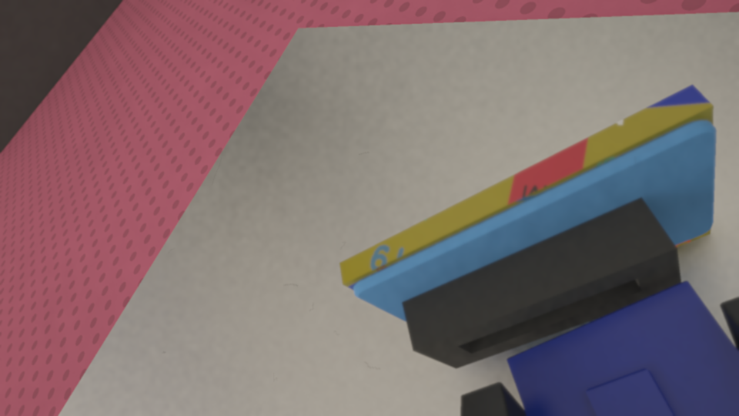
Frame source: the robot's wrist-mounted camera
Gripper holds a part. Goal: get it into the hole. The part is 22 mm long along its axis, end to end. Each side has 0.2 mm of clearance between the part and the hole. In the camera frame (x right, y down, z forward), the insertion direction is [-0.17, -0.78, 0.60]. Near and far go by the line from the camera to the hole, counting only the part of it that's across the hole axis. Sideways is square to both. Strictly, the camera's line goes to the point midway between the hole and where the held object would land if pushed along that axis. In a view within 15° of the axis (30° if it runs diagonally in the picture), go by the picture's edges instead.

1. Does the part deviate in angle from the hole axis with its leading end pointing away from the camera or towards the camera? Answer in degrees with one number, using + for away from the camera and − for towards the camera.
4
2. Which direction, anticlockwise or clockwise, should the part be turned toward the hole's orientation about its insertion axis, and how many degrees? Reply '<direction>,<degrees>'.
clockwise,8
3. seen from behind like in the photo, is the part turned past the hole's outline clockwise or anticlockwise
anticlockwise
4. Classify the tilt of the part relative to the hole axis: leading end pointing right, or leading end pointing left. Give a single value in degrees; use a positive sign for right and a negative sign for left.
-1
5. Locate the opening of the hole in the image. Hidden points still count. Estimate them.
(545, 319)
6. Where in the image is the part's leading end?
(594, 327)
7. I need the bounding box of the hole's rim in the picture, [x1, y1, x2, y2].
[457, 278, 642, 353]
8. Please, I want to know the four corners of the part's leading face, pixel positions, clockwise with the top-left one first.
(506, 358), (686, 279), (695, 291), (522, 365)
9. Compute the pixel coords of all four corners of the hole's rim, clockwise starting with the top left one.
(457, 346), (637, 278), (642, 291), (471, 353)
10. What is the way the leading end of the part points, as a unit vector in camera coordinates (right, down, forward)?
[-0.15, -0.75, 0.65]
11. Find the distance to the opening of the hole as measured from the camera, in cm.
8.9 cm
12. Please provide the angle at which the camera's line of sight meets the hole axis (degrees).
73 degrees
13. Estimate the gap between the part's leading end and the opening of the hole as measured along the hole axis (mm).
3.2 mm
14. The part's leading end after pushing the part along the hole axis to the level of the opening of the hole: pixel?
(586, 310)
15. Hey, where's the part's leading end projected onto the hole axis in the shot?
(553, 336)
